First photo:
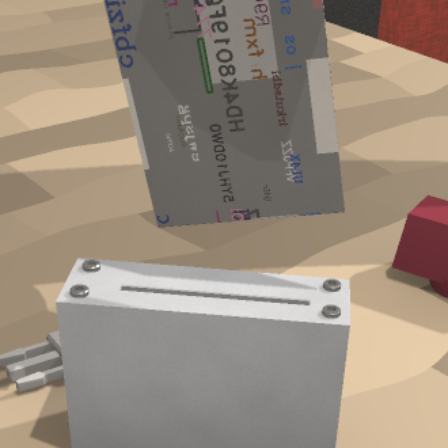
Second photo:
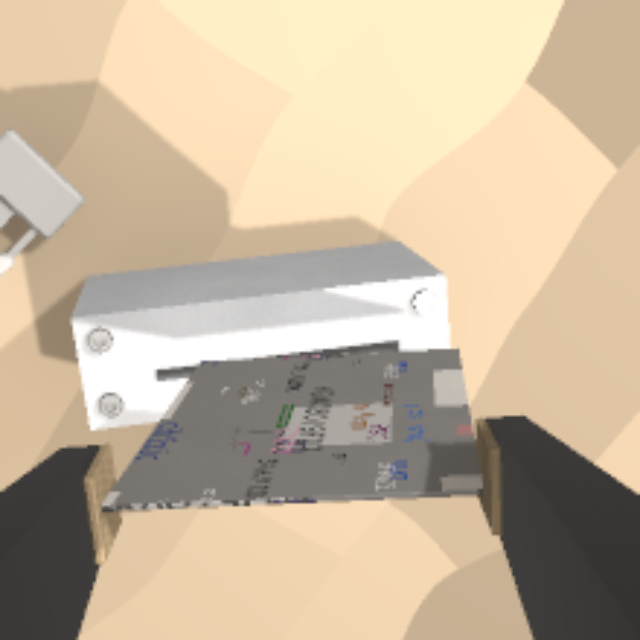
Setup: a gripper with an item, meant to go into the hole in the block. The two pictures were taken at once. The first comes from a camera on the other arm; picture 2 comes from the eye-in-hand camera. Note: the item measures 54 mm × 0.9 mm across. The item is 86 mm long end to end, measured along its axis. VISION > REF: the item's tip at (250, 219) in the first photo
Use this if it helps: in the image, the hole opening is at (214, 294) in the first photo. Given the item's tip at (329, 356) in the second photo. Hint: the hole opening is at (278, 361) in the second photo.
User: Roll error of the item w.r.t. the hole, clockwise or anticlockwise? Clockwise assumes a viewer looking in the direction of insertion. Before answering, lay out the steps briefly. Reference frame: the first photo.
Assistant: Across its tip, its midline runs from (162, 226) to (339, 212)
Matched to the hole, that would run from (162, 227) to (340, 211)
So it's rolled about 2° clockwise
Final answer: clockwise

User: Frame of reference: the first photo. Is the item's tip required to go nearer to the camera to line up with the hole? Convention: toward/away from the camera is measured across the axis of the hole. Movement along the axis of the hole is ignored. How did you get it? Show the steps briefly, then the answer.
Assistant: The first photo: tip at (250, 219), hole at (214, 294)
The second photo: tip at (329, 356), hole at (278, 361)
Let g be the gap along the axis, d the offset away from the first photo's camera, and s the offset to the right in the first photo
s ≈ 9.7 mm
In the first photo it looks 21.6 mm out along the axis: 0.85 g + 0.52 d - 0.01 s = 21.6
In the second photo it looks 2.9 mm out along the axis: 0.24 g - 0.96 d + 0.15 s = 2.9
Solving: g = 22.9 mm, d = 4.2 mm
Final answer: yes

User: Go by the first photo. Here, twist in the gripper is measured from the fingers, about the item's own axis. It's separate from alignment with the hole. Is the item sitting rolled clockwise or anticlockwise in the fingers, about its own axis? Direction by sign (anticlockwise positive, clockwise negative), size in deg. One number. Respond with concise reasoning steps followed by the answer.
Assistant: Across its tip, its midline runs from (162, 226) to (339, 212)
Square in the fingers, that would run from (162, 226) to (339, 212)
So it's rolled about 0°
Final answer: 0

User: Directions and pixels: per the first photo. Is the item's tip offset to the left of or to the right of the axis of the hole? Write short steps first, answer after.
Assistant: Tip at (250, 219), hole at (214, 294)
Gap along the axis ≈ 22.8 mm
Pushed straight in, it lands at (247, 288)
Its miss has a component of 32.7 px to the right
Scale that way ≈ 3.38 px/mm
Offset = 32.7 / 3.38 = 9.7 mm
Final answer: right

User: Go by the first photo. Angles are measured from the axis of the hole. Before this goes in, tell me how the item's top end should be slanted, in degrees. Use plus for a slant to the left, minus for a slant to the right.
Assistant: -11°

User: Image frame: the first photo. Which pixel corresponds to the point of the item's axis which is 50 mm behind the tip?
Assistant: (219, 39)

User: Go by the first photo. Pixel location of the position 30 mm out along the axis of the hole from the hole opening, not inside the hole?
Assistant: (216, 201)

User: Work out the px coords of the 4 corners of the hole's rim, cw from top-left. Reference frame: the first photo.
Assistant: (121, 285), (309, 300), (308, 304), (119, 289)

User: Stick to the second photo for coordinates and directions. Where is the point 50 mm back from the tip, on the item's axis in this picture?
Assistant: (310, 426)

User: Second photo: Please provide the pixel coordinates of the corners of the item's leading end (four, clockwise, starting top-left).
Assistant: (207, 360), (452, 348), (452, 352), (208, 364)

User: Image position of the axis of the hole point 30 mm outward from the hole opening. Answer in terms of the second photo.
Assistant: (291, 394)

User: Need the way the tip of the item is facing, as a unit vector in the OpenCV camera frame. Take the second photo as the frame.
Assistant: [0.04, -0.33, 0.94]

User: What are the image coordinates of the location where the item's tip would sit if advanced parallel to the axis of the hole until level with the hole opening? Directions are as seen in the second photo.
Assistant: (316, 334)

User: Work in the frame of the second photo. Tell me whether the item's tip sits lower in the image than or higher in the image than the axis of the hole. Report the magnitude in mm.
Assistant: higher, 6.0 mm

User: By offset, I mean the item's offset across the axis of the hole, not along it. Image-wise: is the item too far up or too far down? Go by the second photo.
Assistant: Too far up
